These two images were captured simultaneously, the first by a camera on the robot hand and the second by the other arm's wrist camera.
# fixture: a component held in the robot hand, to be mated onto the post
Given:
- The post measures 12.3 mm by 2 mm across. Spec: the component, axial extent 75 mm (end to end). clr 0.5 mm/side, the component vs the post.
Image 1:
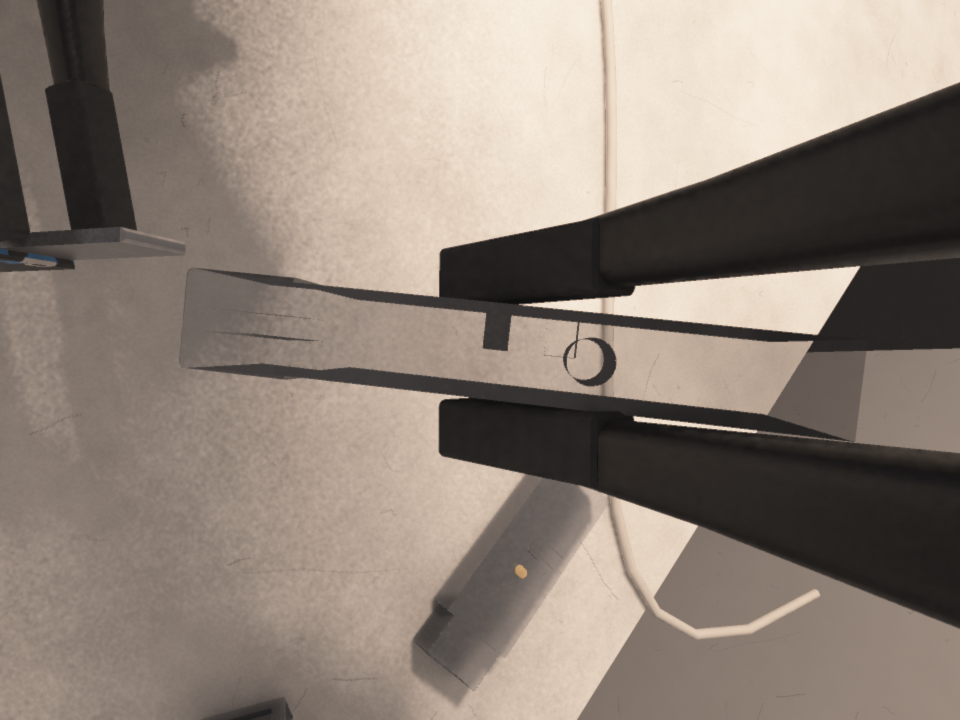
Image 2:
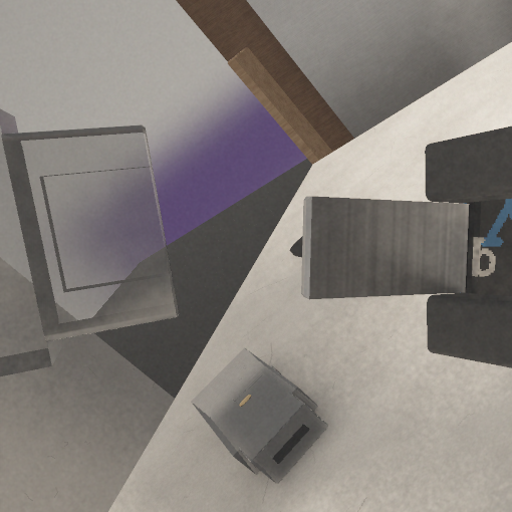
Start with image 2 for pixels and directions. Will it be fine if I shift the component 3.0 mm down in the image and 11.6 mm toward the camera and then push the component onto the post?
No. Swing the component's back end 9 degrees up in the image and 6 degrees toward the camera, pivoting on its leading end. Then make that move, and slide it straight on.
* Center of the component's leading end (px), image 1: (228, 321)
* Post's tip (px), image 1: (157, 241)
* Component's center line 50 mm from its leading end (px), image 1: (598, 361)
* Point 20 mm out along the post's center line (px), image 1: (278, 235)
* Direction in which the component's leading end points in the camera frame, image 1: [-0.99, -0.11, 0.10]
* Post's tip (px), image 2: (303, 247)
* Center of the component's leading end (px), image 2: (161, 220)
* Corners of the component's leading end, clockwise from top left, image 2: (144, 123), (179, 318), (175, 301), (144, 132)
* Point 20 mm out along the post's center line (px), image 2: (110, 246)
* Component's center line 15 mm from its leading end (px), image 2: (13, 239)
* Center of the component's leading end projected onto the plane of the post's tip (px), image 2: (276, 223)
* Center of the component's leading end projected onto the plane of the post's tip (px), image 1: (144, 321)
